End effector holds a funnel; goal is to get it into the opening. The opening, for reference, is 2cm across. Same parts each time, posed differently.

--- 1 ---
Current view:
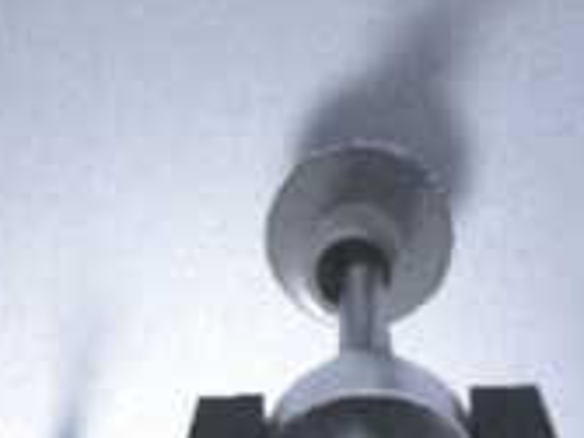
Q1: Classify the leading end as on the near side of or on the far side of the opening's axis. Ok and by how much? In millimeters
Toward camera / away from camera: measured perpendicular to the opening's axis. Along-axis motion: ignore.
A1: far side, 1.5 mm
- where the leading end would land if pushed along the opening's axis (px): [362, 280]

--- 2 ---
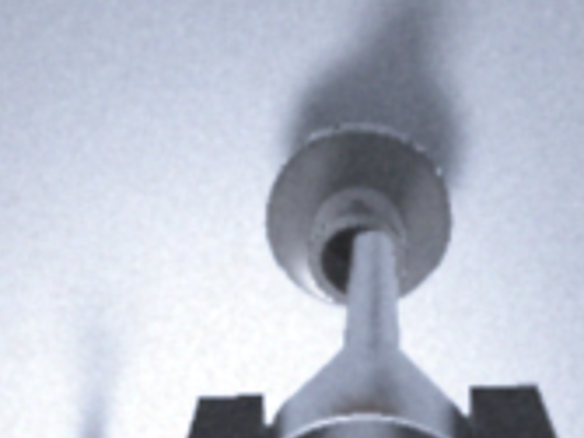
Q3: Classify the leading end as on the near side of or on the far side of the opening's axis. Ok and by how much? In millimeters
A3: near side, 6.3 mm
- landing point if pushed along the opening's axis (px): [372, 238]

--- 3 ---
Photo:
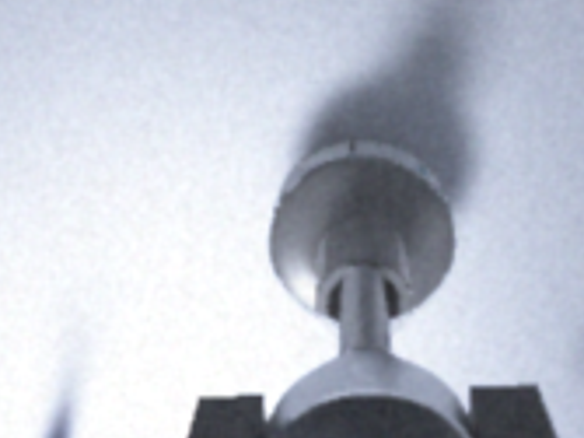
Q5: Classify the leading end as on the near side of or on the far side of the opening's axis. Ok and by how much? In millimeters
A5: near side, 8.2 mm
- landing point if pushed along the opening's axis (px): [362, 277]

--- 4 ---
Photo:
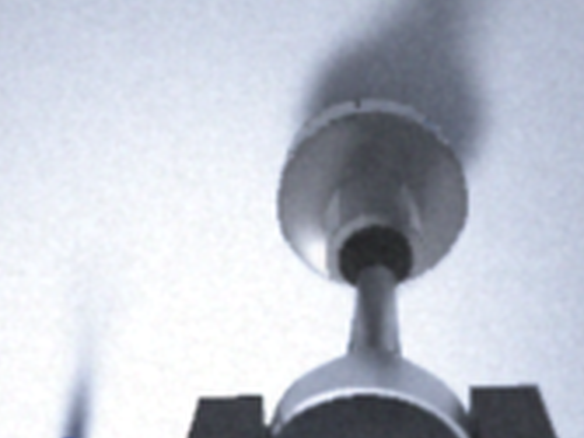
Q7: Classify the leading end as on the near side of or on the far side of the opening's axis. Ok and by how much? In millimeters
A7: far side, 5.4 mm
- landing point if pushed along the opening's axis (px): [376, 278]

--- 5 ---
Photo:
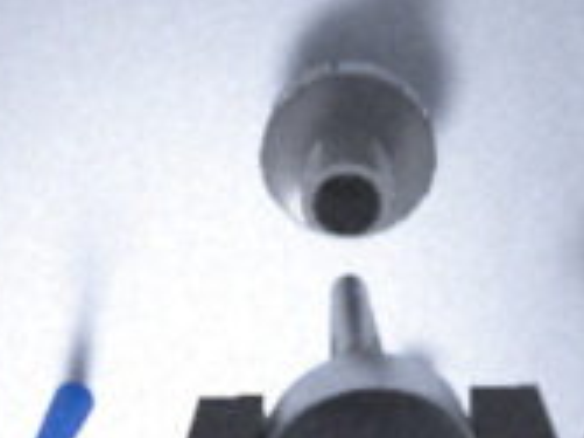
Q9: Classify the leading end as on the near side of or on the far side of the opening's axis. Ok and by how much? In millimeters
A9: far side, 12.0 mm
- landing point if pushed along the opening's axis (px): [349, 243]

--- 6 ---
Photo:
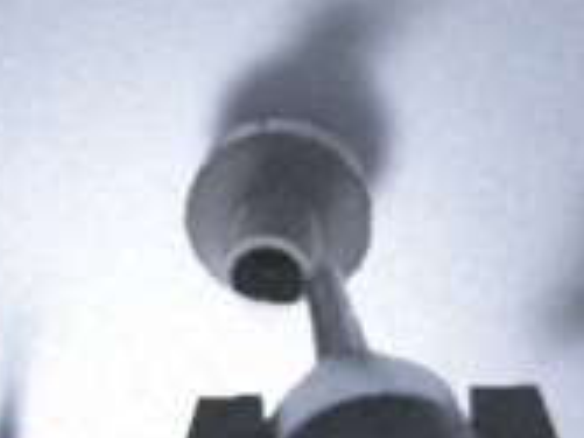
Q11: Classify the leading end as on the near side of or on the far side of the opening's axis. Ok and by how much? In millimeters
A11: near side, 3.2 mm
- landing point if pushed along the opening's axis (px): [324, 276]

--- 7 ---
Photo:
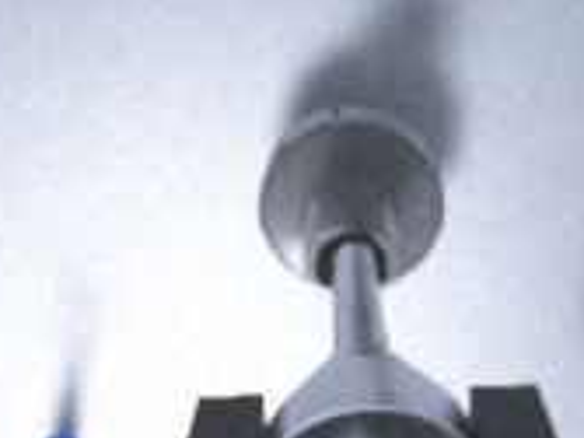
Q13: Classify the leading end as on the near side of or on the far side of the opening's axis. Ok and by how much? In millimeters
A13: near side, 5.7 mm
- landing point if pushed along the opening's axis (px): [353, 247]

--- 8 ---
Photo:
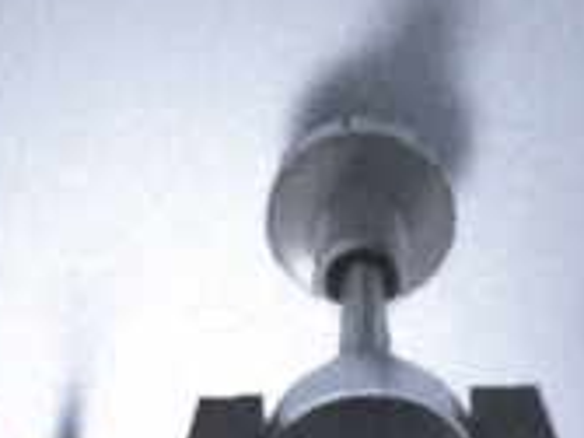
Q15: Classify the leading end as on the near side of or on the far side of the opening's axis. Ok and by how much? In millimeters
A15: 0.0 mm
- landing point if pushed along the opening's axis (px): [362, 281]
